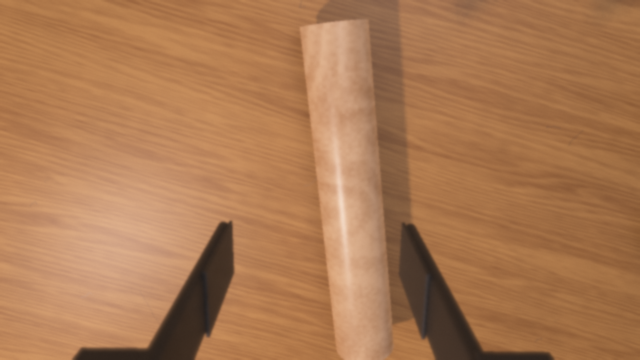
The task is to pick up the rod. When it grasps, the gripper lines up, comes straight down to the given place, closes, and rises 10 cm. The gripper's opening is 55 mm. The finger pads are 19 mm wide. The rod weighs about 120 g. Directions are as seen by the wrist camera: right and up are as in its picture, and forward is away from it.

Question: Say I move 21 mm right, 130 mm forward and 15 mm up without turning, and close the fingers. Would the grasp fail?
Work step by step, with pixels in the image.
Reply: Open fingertips: [308, 191] and [399, 192]
Their height above the table: 11 mm
Way in: clear.
The fingers overlap it by 26 mm from their tips.
Width at the pads: 37 mm
Once gripped, the pads press on it about 5° from head-on.
Weight: about 120 g
Center of mass: [350, 199], 2 mm horizontally from the middle of where it's gripped
The pads can hold that.
Answer: No.
